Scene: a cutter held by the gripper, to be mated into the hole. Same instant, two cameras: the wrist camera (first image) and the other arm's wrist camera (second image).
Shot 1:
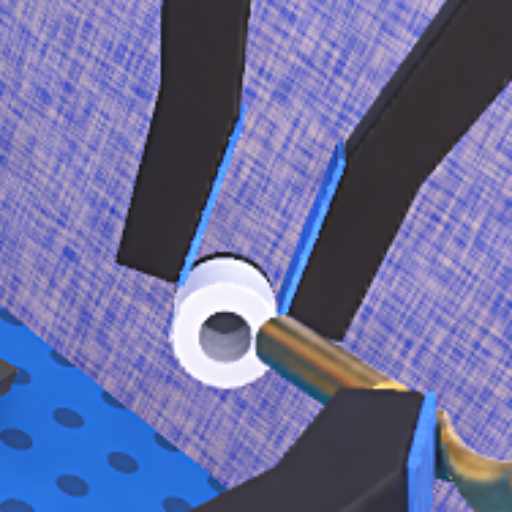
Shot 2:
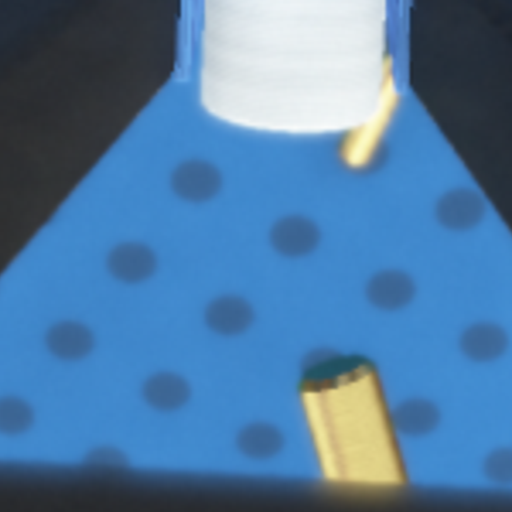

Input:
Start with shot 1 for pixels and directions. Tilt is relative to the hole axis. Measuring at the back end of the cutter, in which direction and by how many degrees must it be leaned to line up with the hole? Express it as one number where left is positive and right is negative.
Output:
+19°

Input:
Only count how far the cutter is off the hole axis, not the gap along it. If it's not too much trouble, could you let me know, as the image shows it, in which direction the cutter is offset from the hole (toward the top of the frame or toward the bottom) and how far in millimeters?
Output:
Toward the top of the frame, 4 mm

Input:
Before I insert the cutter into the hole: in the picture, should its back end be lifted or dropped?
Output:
Lifted

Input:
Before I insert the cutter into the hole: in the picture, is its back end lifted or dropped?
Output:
Dropped

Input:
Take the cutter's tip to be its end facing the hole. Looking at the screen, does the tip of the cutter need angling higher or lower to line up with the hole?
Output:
Lower

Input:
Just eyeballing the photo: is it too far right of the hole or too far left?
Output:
It's too far right.
